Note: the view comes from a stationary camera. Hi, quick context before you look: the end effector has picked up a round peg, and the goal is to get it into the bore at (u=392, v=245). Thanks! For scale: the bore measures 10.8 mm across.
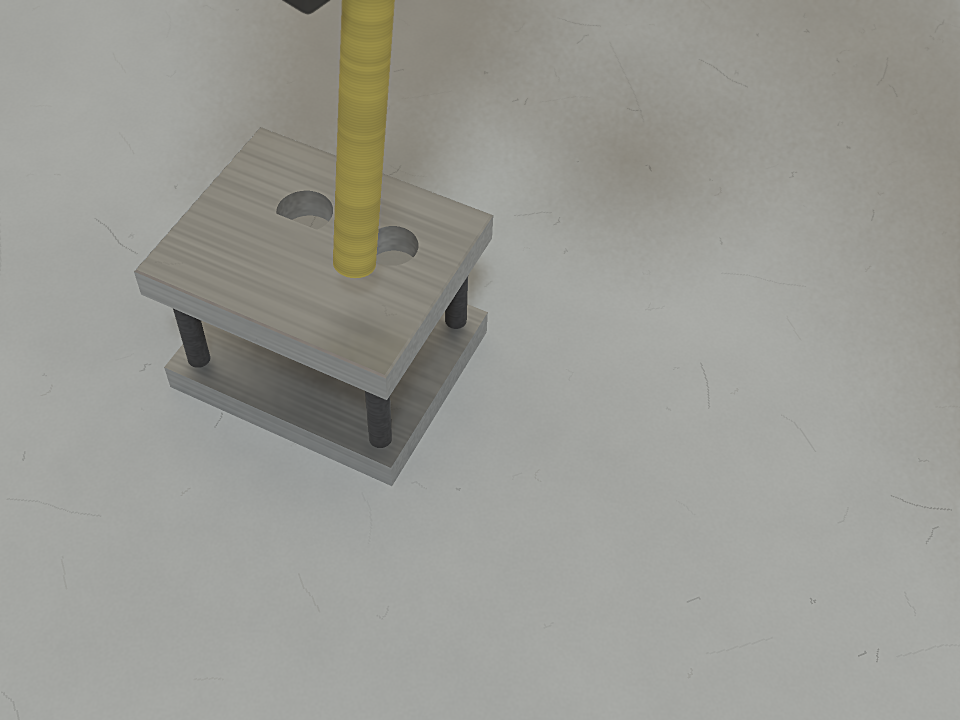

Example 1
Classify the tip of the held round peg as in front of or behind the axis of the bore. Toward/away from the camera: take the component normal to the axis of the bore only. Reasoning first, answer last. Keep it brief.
Bottom at (354, 263), bore at (392, 245)
Gap along the axis ≈ 12.0 mm
Pushed straight in, it lands at (357, 303)
Its miss has a component of 55.5 px toward the viewer
Scale that way ≈ 3.83 px/mm
Offset = 55.5 / 3.83 = 14.5 mm
=> in front
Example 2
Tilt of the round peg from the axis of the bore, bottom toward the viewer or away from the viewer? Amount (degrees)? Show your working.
Bottom at (354, 263)
50 mm back along its center line: (366, 32)
If it were straight, that would be at (336, 50)
The difference has a component of 19.4 px away from the viewer
At about 4.19 px/mm, that's 19.4 / 4.19 = 4.6 mm
Its back end leans asin(4.6 / 50) = 5° that way, so its bottom points toward the viewer
=> toward, 5°
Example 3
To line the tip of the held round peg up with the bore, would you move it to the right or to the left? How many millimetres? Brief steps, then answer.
Bottom at (354, 263), bore at (392, 245)
Gap along the axis ≈ 12.0 mm
Pushed straight in, it lands at (357, 303)
Its miss has a component of 37.9 px to the left
Scale that way ≈ 5.02 px/mm
Offset = 37.9 / 5.02 = 7.5 mm
=> right, 7.5 mm
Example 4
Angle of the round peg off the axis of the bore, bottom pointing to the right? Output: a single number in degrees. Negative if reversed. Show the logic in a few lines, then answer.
Bottom at (354, 263)
50 mm back along its center line: (366, 32)
If it were straight, that would be at (336, 50)
The difference has a component of 31.0 px to the right
At about 6.47 px/mm, that's 31.0 / 6.47 = 4.8 mm
Its back end leans asin(4.8 / 50) = 6° that way, so its bottom points to the left
=> -6
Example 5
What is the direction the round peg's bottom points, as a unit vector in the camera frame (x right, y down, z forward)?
[-0.12, 0.66, 0.74]
